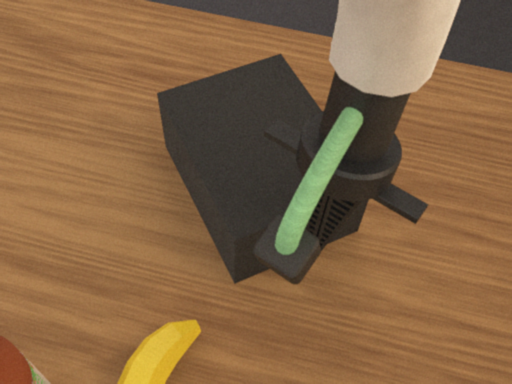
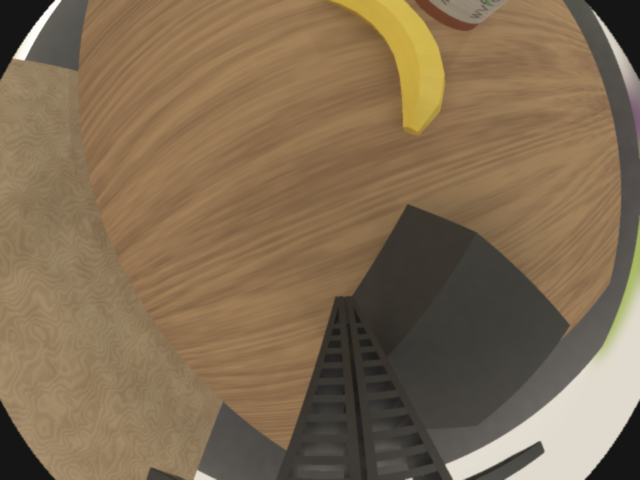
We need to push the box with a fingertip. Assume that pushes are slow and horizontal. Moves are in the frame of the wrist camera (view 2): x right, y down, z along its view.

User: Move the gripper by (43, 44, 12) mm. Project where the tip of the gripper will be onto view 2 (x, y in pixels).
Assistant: (402, 355)

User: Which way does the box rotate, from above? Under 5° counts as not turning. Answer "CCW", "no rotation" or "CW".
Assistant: CCW

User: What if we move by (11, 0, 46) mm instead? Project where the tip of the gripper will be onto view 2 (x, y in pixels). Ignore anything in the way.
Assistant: (352, 285)
